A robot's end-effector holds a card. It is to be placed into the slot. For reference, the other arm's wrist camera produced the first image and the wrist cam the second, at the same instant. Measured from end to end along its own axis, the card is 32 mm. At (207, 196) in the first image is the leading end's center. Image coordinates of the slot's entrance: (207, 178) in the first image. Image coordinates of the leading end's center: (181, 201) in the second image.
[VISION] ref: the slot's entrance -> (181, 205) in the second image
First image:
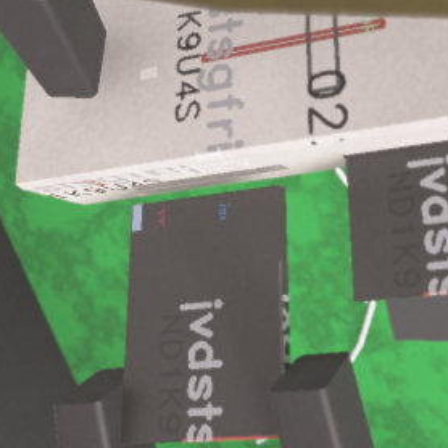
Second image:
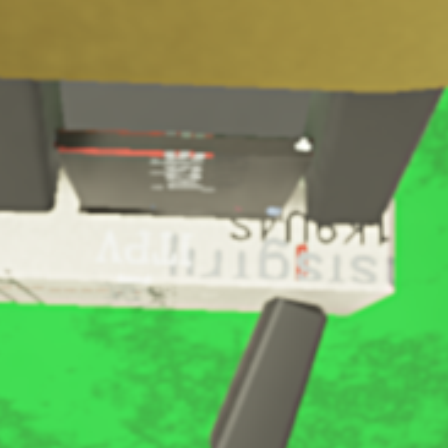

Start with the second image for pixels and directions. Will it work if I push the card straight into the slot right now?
Yes. It's lined up and straight, so slide it straight in.
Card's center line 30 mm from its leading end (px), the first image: (204, 423)
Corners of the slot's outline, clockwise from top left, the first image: (127, 186), (281, 164), (290, 168), (139, 190)
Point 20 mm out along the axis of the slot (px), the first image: (205, 321)
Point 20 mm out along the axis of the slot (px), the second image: (182, 174)
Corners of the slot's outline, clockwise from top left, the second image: (78, 188), (284, 196), (283, 222), (77, 214)
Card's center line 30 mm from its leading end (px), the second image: (183, 148)
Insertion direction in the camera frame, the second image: [-0.01, 0.22, 0.98]
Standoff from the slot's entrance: 2.7 mm
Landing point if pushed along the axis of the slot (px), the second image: (181, 205)
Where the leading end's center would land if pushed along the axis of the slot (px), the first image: (207, 178)
